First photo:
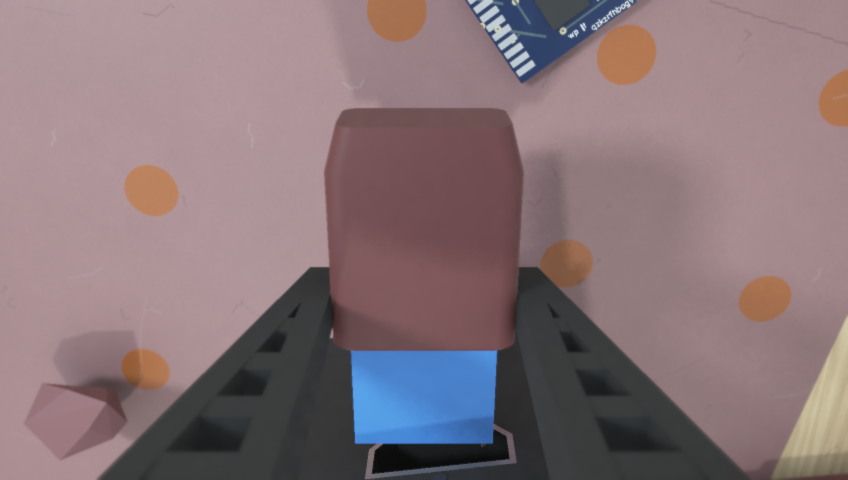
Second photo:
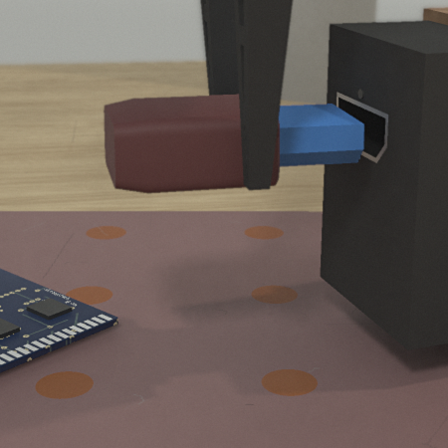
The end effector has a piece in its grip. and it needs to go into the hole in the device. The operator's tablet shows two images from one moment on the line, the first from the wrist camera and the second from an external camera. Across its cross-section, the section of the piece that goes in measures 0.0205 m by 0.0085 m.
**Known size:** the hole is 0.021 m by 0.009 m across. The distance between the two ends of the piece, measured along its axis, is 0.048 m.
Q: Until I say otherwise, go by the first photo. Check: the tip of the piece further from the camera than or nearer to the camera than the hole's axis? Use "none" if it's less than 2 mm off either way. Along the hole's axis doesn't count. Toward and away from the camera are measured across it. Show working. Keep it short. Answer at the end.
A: The first photo: tip at (423, 426), hole at (440, 447)
The second photo: tip at (347, 133), hole at (360, 128)
Let g be the gap along the axis, d the offset away from the first photo's camera, and s the offset to the right in the first photo
s ≈ -1.9 mm
In the first photo it looks 3.4 mm out along the axis: 0.78 g + 0.62 d + 0.01 s = 3.4
In the second photo it looks 0.9 mm across the axis (down is positive): 0.99 d - 0.14 s = 0.9
Solving: g = 3.9 mm, d = 0.6 mm
Final answer: none
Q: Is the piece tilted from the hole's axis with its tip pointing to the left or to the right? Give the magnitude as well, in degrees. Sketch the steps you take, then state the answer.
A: Tip at (423, 426)
30 mm back along its center line: (423, 247)
If it were straight, that would be at (391, 250)
The difference has a component of 32.2 px to the right
At about 7.2 px/mm, that's 32.2 / 7.2 = 4.5 mm
Its tail end leans asin(4.5 / 30) = 9° that way, so its tip points to the left
Final answer: 9 deg left
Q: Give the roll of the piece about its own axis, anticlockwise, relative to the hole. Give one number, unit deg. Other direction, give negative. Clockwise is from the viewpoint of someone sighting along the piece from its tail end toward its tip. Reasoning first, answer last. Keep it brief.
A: Across its tip, its midline runs from (357, 426) to (490, 426)
Matched to the hole, that would run from (357, 426) to (490, 427)
So it's rolled about 1° anticlockwise
Final answer: +1
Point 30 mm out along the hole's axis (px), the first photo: (410, 275)
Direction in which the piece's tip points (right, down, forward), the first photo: [0.00, 0.93, 0.37]
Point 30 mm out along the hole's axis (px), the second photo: (224, 139)
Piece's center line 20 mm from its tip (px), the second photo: (252, 138)
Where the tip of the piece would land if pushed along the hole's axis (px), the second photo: (364, 132)
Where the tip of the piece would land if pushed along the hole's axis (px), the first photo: (427, 447)
